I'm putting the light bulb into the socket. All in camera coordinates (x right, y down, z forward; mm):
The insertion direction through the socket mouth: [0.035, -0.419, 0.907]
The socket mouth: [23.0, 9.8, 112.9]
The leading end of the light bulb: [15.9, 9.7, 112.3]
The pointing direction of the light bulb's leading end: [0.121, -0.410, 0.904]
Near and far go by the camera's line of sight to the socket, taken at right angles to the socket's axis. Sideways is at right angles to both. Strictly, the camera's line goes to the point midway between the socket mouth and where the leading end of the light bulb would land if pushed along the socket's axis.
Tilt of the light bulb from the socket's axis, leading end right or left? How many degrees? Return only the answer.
5° right

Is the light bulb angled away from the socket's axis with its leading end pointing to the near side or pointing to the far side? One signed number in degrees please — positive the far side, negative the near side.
2

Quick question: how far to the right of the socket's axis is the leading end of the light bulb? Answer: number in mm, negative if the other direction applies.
-6.7

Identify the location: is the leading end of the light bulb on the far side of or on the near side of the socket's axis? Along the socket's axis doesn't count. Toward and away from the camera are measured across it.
Near side
